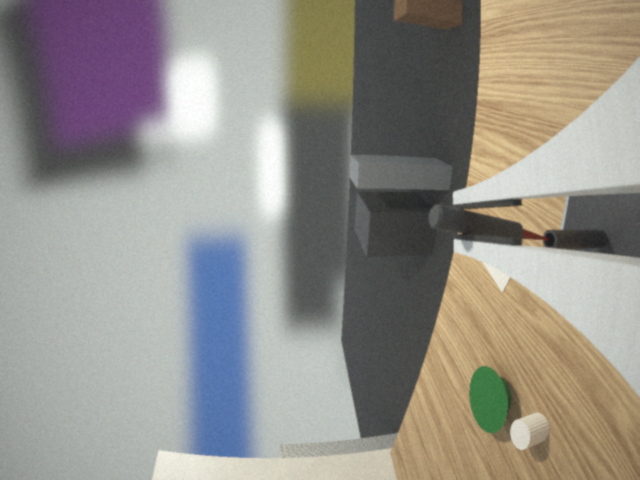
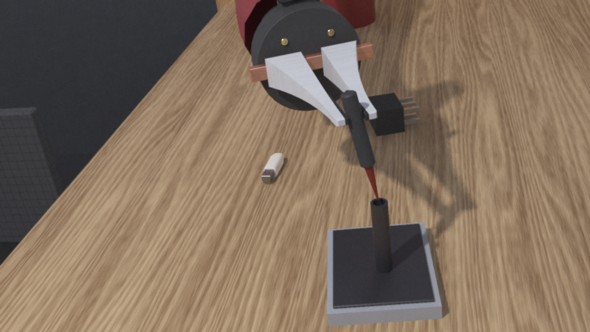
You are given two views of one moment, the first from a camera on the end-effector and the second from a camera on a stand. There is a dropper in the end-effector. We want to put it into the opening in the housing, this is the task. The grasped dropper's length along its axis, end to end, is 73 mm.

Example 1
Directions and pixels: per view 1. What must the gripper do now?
Tilt the dropper's rear end 8° toward the bottom of the picture and 7° to the far side, pivoting on its tip. Then slide it straight in.
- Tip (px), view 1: (547, 239)
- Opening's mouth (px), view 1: (549, 240)
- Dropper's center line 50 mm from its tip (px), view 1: (478, 224)
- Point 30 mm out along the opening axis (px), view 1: (507, 241)
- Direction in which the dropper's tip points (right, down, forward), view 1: [0.97, 0.11, 0.21]
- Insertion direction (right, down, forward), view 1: [0.99, -0.03, 0.10]
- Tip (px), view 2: (377, 199)
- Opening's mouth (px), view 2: (379, 202)
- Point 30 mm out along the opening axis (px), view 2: (375, 160)
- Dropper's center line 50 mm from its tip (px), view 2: (357, 127)
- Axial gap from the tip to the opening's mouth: 2 mm
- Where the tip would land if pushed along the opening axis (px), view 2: (378, 202)
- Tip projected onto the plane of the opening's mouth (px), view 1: (550, 239)

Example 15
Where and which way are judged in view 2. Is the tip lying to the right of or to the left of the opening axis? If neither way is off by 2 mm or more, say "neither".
neither

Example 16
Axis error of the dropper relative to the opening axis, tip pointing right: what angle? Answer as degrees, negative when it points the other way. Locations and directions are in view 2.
+10
